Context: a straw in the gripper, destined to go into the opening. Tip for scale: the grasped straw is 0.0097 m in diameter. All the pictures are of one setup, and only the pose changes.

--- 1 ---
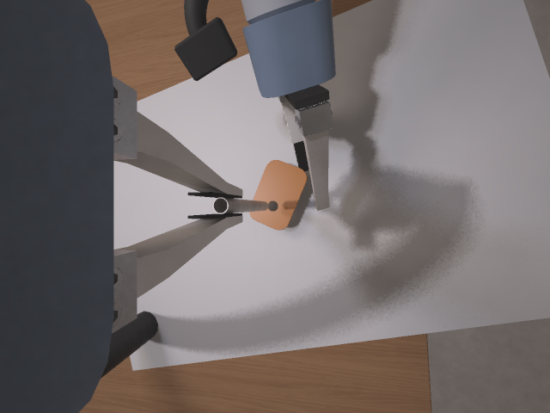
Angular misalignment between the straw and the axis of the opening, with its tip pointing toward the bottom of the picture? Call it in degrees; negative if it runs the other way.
0

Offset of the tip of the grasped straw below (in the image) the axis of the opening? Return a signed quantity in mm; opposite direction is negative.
0.0

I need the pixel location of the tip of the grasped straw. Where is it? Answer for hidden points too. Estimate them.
[264, 206]

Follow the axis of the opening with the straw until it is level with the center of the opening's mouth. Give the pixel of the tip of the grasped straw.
[272, 206]

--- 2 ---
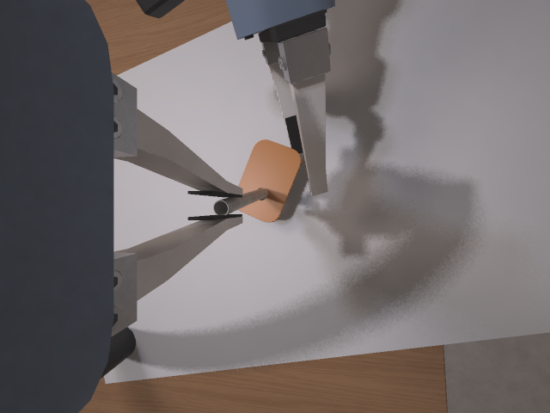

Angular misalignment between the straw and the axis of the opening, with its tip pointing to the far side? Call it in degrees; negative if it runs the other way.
2

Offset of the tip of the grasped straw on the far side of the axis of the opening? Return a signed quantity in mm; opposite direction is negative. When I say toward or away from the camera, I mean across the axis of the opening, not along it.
-2.9

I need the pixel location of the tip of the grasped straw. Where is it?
[263, 192]

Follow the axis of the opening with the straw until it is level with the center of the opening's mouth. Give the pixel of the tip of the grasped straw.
[264, 193]

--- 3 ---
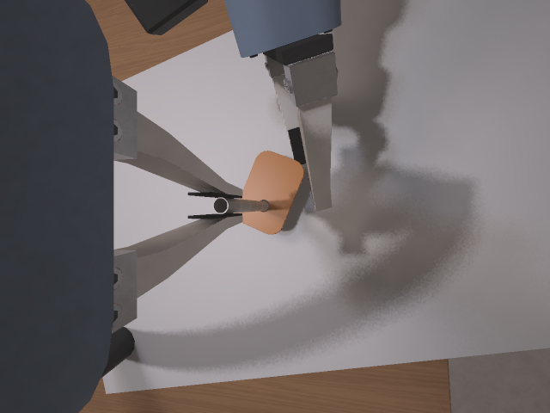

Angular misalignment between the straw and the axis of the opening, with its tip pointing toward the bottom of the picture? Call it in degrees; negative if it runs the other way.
0

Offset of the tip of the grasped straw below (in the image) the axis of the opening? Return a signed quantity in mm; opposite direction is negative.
0.2

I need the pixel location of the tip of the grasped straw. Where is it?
[264, 206]

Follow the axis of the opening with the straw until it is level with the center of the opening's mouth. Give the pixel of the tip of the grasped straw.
[264, 206]

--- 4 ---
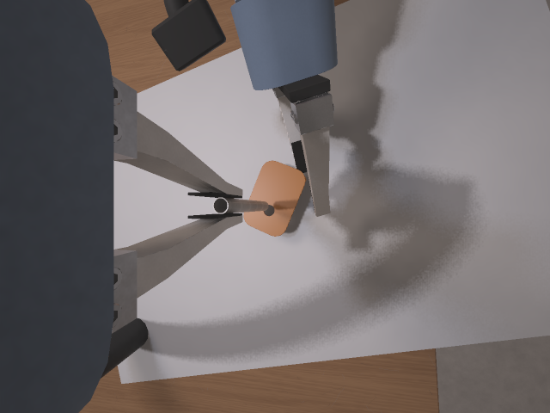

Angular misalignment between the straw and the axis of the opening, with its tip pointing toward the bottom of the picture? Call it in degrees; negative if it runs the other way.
0

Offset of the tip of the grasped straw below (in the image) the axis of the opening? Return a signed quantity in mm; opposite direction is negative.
-5.1

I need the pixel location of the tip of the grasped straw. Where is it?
[264, 206]

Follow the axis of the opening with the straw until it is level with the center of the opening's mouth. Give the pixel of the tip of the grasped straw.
[269, 206]

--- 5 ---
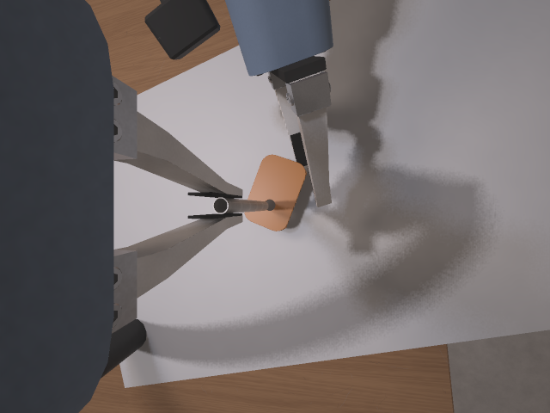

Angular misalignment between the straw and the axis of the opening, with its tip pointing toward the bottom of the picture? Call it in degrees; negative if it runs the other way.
-1

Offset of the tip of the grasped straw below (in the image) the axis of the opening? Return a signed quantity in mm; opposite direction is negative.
1.5

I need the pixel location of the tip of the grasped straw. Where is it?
[264, 206]

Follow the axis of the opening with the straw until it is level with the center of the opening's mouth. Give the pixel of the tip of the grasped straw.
[268, 206]

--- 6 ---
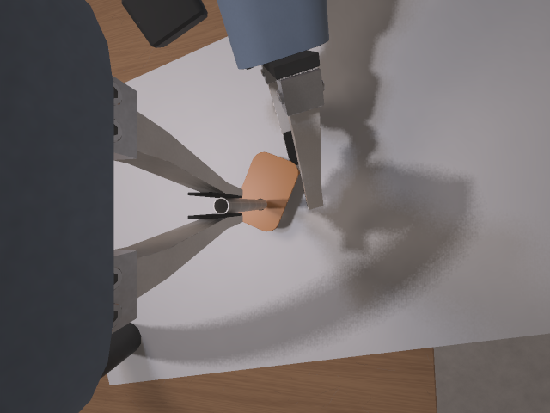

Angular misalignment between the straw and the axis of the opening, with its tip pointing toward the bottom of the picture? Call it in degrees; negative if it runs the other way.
-1

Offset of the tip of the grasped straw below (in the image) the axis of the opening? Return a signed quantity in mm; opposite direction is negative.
0.0

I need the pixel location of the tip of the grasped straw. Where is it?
[262, 204]

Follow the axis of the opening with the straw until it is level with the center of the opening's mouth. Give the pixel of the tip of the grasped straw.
[265, 204]

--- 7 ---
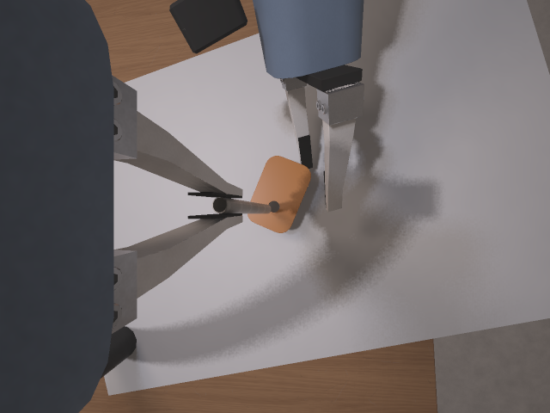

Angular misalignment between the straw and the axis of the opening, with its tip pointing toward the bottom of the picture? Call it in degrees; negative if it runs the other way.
2

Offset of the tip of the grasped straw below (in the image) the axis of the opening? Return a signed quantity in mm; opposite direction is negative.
2.7

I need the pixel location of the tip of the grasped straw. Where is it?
[266, 209]

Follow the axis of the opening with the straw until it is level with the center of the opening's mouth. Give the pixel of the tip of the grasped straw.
[269, 209]

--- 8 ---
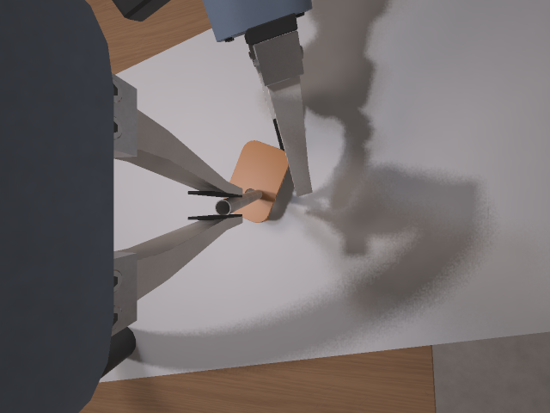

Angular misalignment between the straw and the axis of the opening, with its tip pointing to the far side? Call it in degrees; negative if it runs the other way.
6

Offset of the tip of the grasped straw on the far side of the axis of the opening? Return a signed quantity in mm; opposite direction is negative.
-8.7

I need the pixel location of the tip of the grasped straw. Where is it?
[257, 194]

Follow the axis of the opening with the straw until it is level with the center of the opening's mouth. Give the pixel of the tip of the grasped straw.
[258, 194]
